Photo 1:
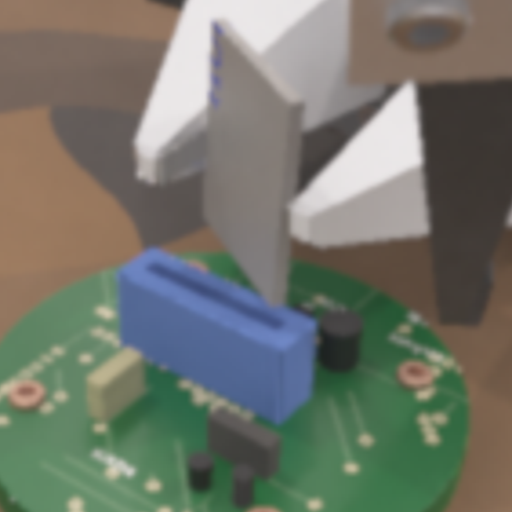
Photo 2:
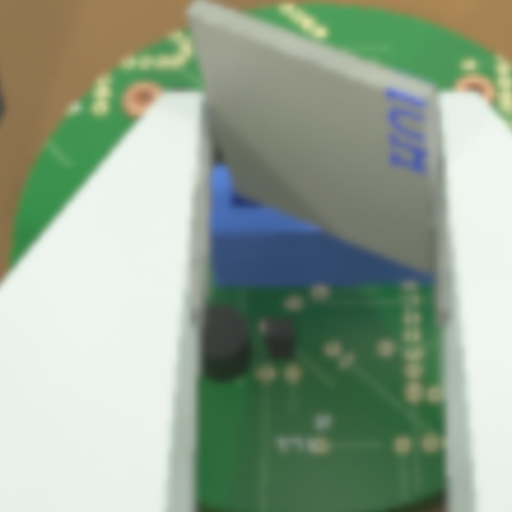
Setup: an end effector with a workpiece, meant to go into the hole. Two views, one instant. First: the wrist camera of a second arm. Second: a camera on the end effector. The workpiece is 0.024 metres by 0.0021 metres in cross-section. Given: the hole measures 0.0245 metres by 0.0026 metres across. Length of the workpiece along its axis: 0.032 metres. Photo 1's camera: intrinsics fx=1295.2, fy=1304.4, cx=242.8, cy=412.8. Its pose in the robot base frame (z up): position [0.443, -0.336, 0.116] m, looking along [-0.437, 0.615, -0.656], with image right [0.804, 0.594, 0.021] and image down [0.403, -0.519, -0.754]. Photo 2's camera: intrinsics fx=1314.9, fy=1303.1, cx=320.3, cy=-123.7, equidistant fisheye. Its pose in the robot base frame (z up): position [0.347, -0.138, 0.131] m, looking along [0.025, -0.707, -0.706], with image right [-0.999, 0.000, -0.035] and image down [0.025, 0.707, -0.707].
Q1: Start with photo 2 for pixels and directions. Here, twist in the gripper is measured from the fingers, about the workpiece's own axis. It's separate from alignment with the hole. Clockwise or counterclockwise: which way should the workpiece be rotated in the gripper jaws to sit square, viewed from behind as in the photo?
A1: Counterclockwise

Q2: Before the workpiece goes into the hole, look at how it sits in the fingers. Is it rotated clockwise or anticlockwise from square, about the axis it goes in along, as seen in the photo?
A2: It's rotated clockwise from square.

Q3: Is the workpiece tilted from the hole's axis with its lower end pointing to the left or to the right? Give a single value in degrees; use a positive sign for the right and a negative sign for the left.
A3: +3

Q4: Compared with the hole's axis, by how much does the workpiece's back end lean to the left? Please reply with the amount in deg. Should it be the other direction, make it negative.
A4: +3

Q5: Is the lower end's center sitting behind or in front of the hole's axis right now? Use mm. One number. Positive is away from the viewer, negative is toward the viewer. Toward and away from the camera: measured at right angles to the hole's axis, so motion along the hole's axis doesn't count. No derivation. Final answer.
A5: -6

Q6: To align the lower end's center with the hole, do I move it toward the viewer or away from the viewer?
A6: Away

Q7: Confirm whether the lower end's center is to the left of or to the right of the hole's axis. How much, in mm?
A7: 1 mm left

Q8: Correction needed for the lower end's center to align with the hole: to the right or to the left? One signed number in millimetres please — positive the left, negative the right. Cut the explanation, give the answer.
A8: -1

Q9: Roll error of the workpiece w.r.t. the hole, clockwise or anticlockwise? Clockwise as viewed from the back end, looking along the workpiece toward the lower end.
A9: Clockwise

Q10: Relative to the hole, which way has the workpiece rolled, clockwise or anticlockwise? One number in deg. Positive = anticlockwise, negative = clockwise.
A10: -28
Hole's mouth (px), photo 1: (213, 295)
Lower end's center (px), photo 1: (241, 259)
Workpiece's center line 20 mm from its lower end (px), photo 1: (250, 139)
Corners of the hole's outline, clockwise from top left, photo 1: (143, 269), (154, 261), (287, 322), (277, 331)
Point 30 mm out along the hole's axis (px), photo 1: (215, 107)
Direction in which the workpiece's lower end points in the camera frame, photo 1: [-0.06, 0.73, 0.68]
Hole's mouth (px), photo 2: (340, 195)
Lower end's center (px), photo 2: (334, 226)
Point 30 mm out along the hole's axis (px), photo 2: (332, 31)
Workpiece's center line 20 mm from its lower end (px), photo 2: (318, 123)
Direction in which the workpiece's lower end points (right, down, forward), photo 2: [0.08, 0.71, 0.70]
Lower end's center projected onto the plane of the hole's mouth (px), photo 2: (334, 241)
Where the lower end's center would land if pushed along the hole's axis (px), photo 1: (241, 278)

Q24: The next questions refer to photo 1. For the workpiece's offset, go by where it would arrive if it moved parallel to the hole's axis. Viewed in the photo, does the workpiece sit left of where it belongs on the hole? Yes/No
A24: No

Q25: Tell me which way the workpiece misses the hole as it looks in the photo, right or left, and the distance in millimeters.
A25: Right, 4 millimeters
